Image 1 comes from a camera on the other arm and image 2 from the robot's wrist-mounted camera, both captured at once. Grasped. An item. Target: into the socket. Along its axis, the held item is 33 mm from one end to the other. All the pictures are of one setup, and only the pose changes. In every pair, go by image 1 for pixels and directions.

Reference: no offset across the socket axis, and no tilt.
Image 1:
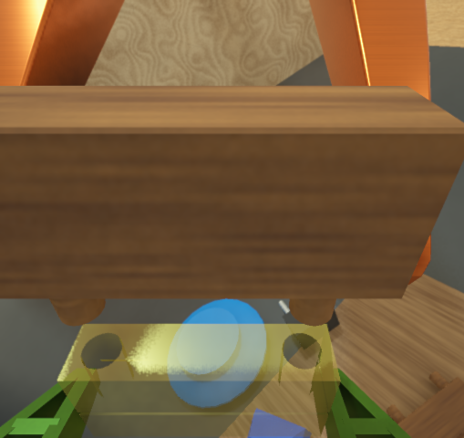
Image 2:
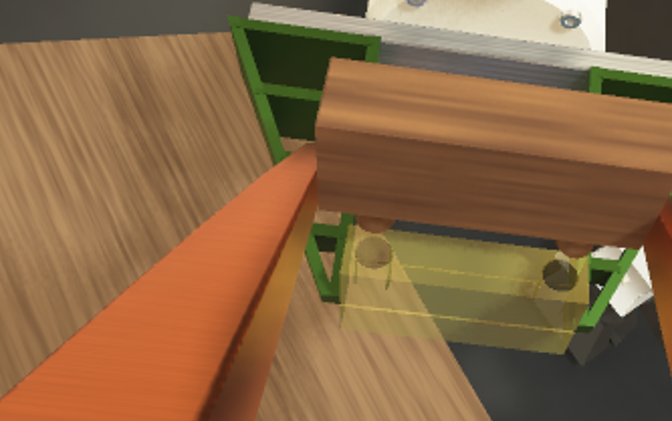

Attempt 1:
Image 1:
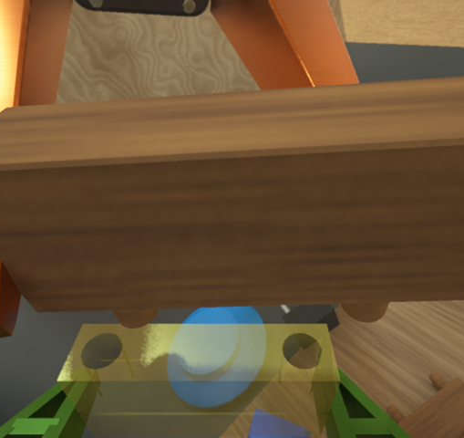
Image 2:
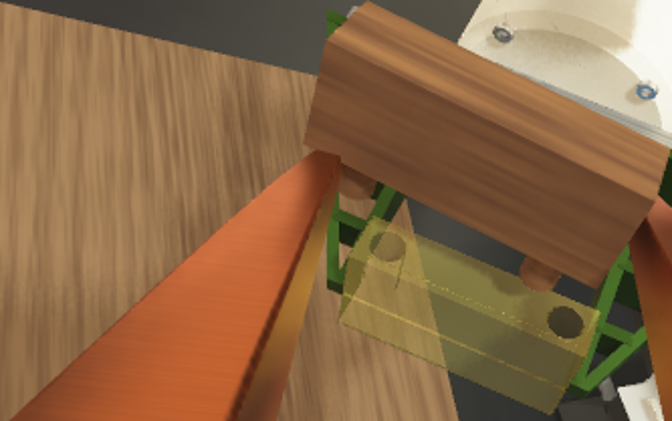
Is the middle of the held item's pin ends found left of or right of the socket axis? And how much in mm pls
8 mm right
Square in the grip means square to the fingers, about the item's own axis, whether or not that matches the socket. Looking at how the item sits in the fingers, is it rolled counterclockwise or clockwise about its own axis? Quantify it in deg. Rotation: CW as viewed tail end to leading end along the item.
18° clockwise
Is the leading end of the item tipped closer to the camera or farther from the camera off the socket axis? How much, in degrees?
4° farther
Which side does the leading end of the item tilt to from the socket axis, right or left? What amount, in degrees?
5° right
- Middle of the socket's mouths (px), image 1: (202, 350)
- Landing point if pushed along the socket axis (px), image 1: (247, 346)

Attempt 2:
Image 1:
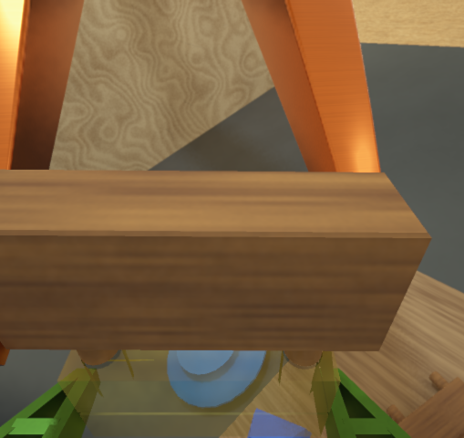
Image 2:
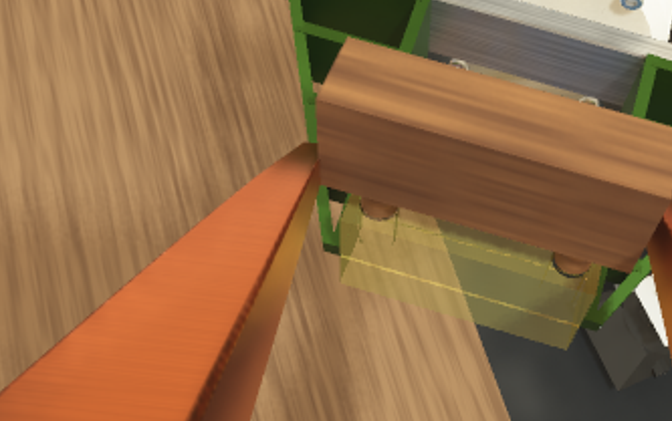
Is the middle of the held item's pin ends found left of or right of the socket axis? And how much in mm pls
0 mm
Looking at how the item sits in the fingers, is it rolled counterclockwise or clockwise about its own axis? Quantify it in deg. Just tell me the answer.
11° clockwise
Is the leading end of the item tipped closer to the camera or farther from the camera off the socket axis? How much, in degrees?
0°
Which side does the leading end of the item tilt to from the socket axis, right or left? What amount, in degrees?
0°
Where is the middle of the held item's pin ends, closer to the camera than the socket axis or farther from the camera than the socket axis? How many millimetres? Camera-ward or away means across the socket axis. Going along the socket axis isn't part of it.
0 mm
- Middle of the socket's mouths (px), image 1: (202, 350)
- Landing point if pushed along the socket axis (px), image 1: (201, 350)

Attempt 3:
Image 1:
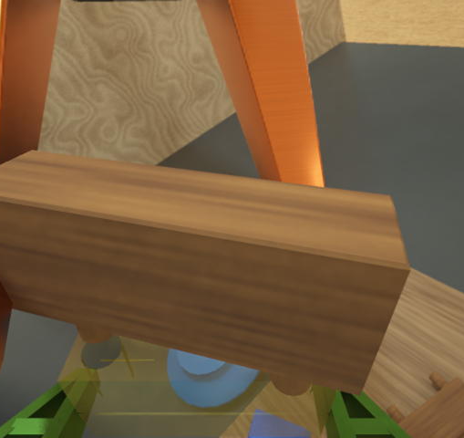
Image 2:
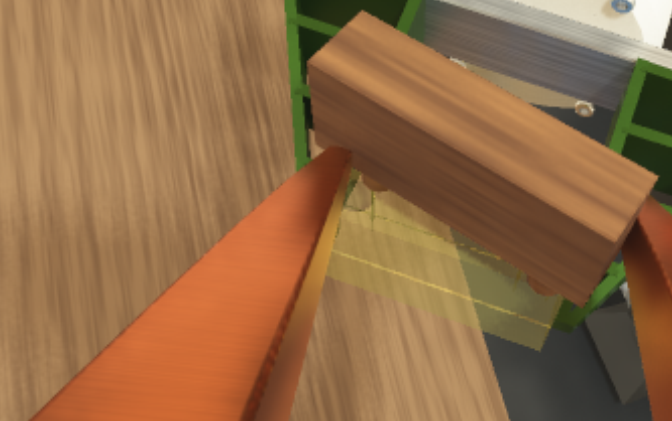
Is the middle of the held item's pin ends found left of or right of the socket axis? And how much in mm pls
2 mm left
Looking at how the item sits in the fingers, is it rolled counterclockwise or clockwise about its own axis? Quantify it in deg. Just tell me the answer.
29° clockwise
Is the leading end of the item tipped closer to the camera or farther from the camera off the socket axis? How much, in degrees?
3° closer
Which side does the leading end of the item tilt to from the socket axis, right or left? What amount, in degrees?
1° left
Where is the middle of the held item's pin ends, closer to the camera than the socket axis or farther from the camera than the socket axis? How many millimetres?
0 mm
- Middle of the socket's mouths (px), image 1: (202, 350)
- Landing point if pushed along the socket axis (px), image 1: (189, 353)
